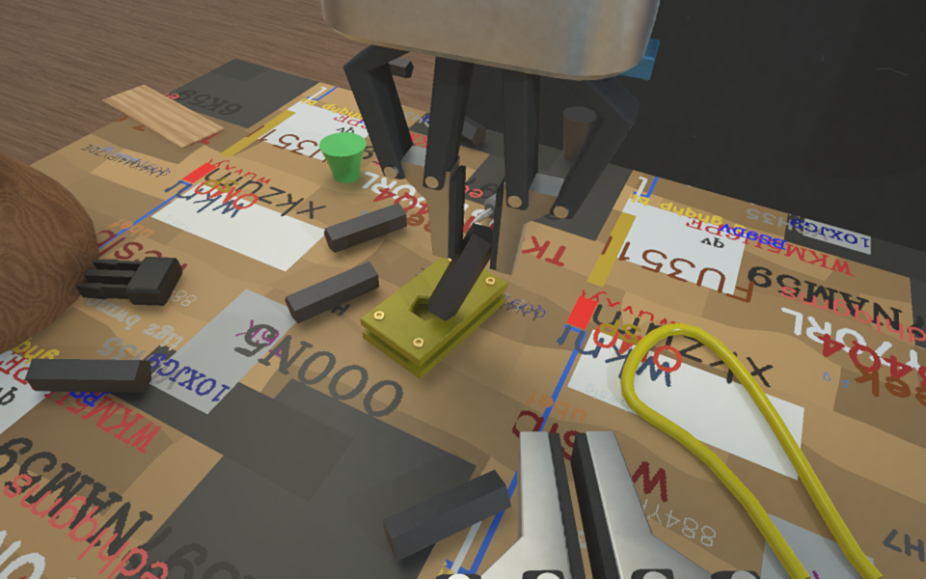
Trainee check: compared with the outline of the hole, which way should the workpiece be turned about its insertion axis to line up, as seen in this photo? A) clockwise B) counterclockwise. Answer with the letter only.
A
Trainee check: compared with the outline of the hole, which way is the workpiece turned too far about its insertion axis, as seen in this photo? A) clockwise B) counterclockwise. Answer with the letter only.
B
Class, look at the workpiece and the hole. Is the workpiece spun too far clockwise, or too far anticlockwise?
anticlockwise
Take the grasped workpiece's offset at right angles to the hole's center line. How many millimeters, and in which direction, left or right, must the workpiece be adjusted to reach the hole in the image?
5.5 mm, left
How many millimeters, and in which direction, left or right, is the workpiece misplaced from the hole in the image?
5.5 mm, right
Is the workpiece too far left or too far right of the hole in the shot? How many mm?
Right, 5.5 mm
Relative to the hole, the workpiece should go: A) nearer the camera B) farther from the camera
B
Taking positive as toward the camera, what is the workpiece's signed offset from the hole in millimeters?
+5.2 mm
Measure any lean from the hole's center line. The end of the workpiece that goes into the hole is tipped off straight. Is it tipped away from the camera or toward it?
toward
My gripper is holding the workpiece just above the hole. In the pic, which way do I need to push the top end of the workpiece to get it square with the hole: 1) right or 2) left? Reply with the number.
2
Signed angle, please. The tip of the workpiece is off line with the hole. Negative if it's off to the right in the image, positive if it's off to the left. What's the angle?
25°
